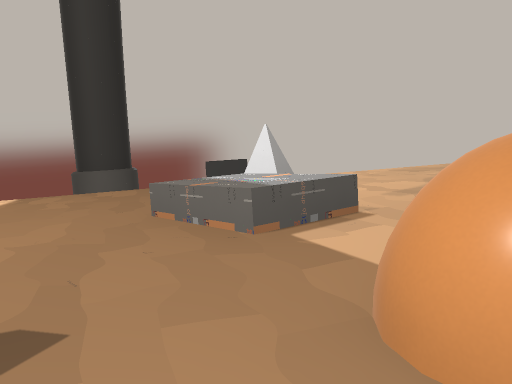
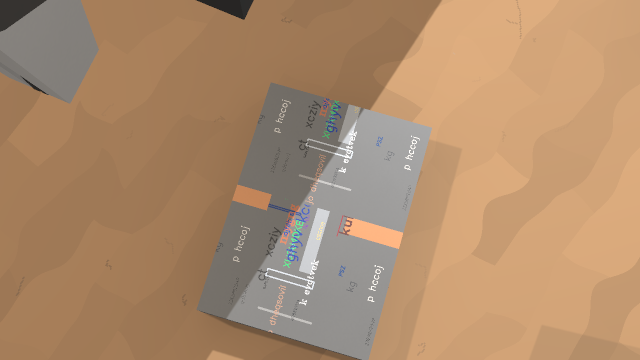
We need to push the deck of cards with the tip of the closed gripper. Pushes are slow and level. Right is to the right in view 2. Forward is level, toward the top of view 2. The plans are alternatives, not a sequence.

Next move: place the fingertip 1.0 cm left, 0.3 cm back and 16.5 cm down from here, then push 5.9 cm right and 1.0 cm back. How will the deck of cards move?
It slides, and turns counterclockwise by about 15° (seen from above).

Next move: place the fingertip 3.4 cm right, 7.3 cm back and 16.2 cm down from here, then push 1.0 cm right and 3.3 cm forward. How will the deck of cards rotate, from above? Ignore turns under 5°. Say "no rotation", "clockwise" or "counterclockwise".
no rotation
